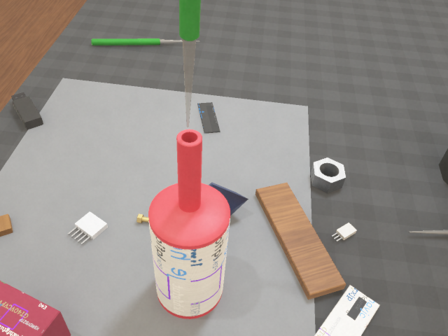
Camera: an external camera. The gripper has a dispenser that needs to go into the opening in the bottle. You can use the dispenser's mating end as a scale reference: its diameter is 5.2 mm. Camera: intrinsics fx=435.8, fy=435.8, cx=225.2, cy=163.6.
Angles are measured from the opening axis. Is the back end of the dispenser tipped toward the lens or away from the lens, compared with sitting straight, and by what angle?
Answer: Toward the lens, 5°
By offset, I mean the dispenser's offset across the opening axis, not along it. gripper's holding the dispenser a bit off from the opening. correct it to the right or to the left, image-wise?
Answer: to the right
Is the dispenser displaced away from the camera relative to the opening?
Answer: Yes
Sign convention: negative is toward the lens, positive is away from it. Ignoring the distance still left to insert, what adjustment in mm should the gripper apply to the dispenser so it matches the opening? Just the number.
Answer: -1.3
